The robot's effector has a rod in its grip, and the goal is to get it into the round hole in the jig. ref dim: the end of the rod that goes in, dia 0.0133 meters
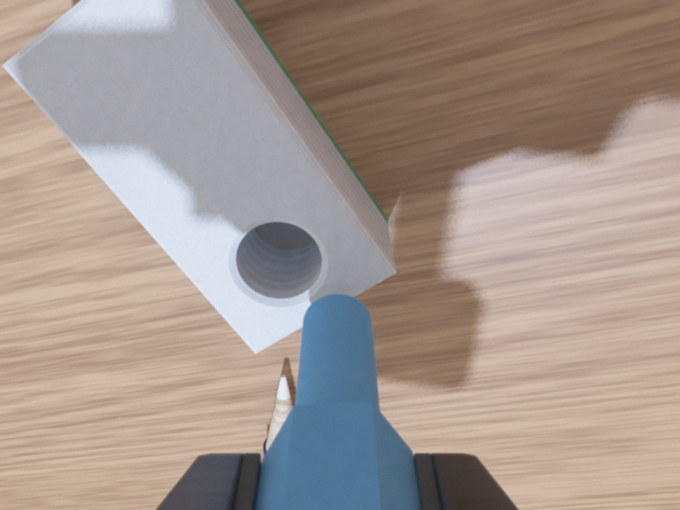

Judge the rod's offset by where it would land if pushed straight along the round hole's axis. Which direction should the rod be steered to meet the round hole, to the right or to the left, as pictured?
It should be steered to the left.

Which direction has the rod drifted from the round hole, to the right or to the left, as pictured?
It has drifted to the right.

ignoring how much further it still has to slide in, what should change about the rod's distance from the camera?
make it closer

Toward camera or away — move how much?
8 mm toward the camera.
